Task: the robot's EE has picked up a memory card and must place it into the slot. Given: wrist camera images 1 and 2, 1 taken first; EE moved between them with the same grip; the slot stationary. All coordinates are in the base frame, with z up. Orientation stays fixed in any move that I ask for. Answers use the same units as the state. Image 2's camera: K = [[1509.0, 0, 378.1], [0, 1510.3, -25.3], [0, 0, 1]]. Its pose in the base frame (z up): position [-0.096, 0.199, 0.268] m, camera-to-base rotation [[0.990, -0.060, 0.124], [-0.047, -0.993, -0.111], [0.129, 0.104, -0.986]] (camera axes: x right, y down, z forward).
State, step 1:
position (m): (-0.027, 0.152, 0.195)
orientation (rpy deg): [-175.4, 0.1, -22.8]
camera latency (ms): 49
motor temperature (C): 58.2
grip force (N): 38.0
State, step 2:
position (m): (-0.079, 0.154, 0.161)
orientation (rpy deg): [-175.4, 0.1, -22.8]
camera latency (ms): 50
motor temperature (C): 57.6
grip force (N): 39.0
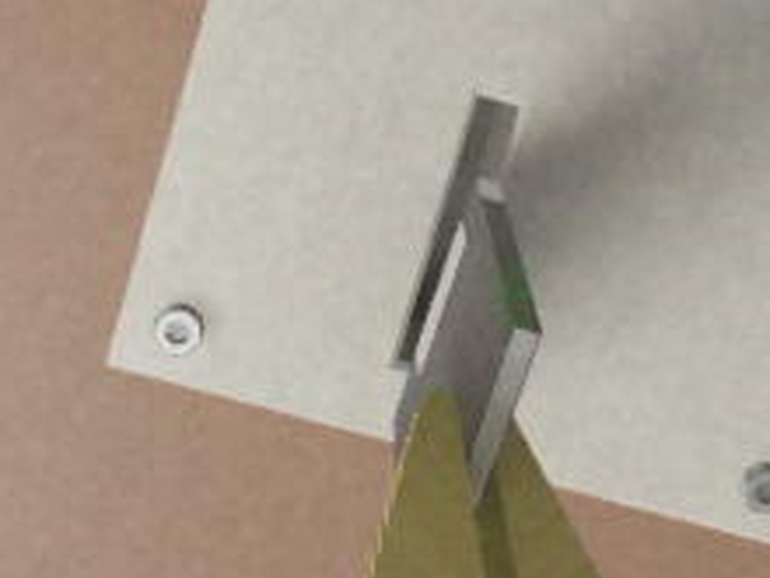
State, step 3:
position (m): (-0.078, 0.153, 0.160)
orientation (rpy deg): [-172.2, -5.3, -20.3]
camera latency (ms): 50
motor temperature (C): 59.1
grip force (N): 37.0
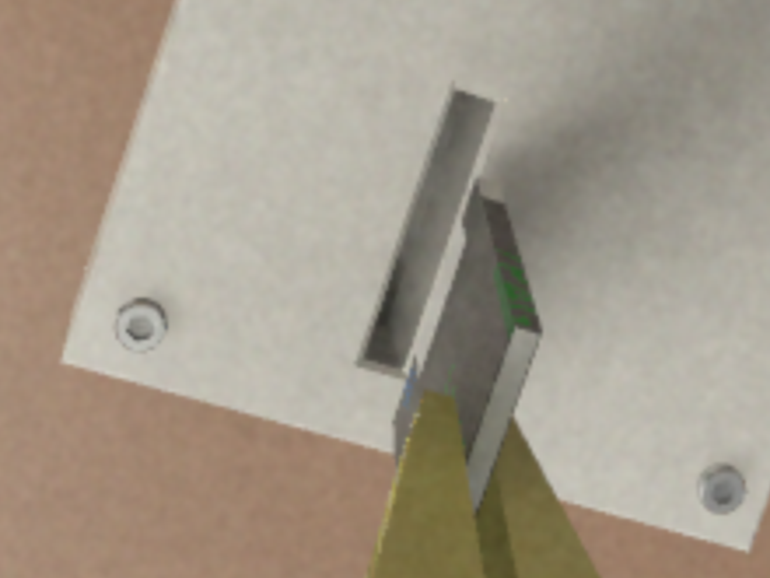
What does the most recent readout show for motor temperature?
59.1 C
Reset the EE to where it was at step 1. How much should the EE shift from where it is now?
(0.051, -0.001, 0.035)
